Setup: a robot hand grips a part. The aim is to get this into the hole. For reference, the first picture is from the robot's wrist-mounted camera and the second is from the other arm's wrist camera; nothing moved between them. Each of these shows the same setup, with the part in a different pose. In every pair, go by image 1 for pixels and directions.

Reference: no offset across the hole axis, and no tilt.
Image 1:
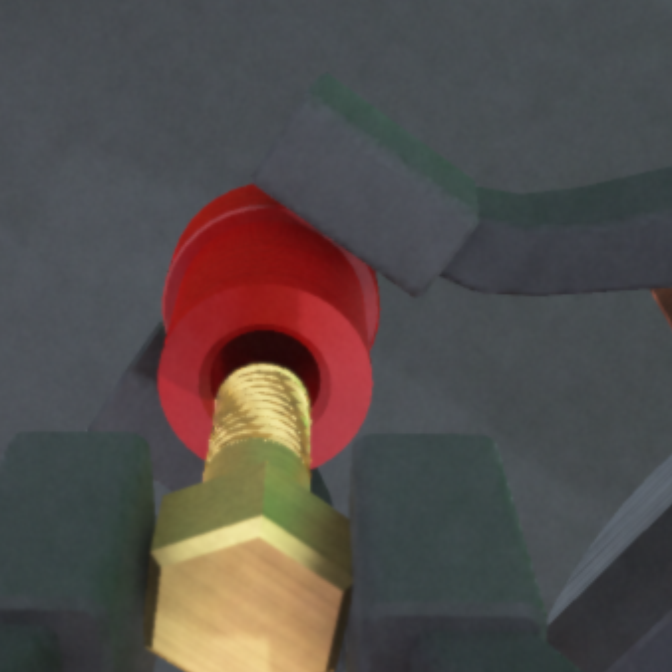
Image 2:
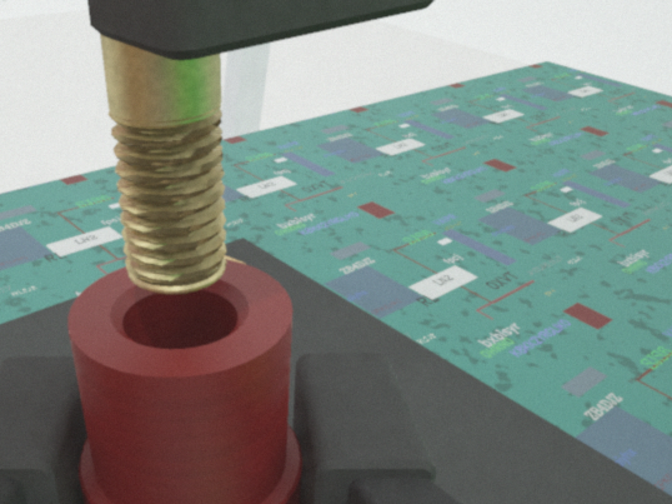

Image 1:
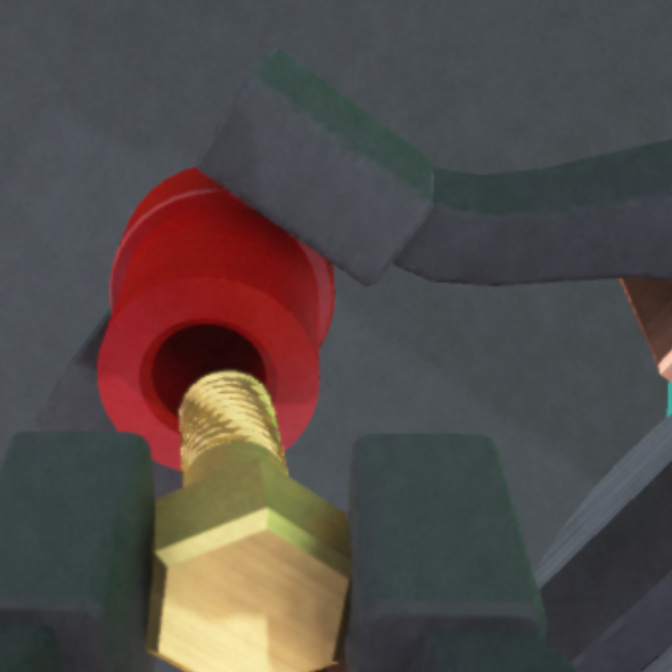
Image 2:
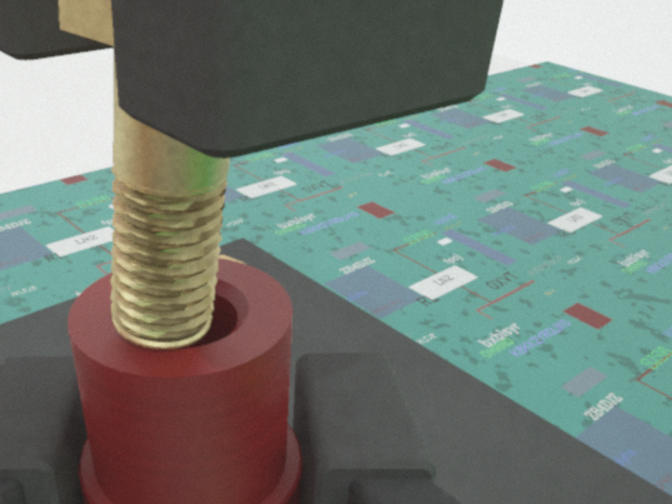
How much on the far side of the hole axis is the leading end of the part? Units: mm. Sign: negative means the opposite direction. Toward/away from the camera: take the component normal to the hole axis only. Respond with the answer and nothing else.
+2

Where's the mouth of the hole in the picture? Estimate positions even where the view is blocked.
[207, 381]

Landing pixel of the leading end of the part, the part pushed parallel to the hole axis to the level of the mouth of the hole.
[227, 408]

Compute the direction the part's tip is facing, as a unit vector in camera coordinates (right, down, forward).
[-0.07, -0.49, 0.87]
